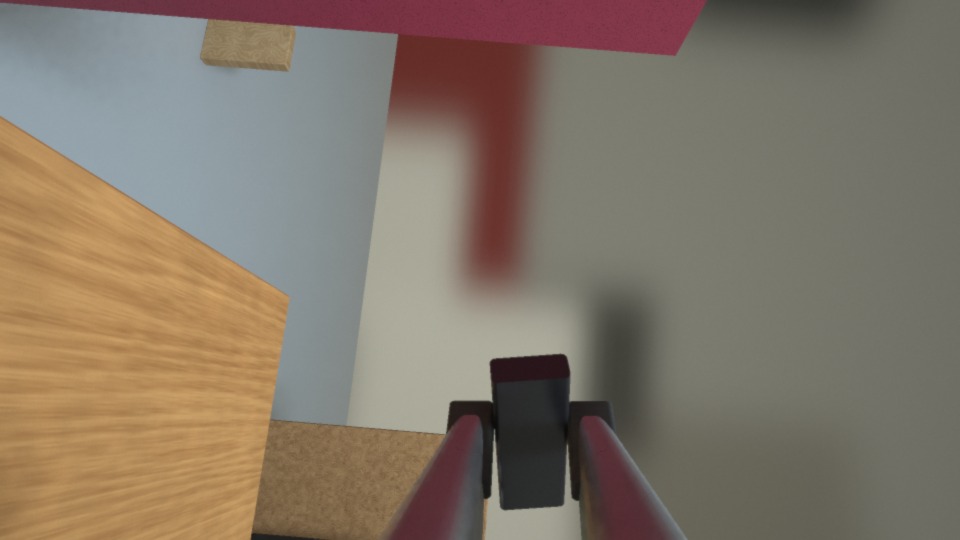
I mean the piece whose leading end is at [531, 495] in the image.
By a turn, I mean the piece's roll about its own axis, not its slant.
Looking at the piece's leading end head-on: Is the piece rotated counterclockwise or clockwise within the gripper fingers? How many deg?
5 deg clockwise

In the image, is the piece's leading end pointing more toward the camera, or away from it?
Away
